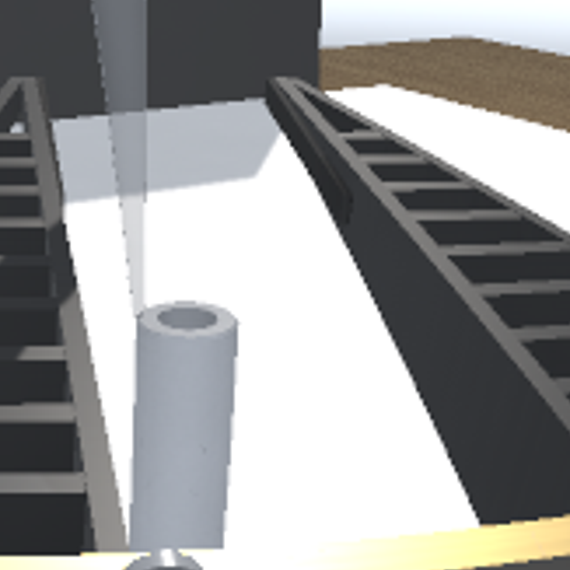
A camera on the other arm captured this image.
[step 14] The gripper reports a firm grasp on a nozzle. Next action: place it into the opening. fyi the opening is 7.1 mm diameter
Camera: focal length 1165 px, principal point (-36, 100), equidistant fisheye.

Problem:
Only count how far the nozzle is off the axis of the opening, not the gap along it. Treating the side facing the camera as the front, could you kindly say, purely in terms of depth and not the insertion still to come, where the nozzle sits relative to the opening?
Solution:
In front of it
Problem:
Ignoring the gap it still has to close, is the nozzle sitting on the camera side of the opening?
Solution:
Yes
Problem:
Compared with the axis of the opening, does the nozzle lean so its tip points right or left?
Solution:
right
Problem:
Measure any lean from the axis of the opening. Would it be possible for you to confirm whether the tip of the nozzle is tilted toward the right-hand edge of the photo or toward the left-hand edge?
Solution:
It is tilted toward the right-hand edge.
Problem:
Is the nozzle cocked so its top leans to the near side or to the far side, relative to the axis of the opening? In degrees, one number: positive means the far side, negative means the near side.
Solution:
8
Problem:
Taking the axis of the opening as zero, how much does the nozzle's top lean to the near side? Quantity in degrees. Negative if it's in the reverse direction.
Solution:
-8
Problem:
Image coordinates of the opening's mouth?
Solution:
(187, 318)
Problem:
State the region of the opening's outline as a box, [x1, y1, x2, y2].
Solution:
[157, 307, 217, 329]
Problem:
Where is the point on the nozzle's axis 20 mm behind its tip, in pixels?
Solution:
(128, 138)
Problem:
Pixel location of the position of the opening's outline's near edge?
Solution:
(187, 329)
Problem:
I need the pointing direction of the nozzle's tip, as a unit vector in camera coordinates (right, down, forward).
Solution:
[0.07, 1.00, 0.04]
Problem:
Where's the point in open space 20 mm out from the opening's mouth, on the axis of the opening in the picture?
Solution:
(192, 150)
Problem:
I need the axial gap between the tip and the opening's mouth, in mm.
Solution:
2
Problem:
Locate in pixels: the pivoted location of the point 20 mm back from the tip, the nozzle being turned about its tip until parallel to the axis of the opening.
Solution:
(141, 142)
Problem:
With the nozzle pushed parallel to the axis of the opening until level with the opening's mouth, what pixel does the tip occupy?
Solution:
(138, 330)
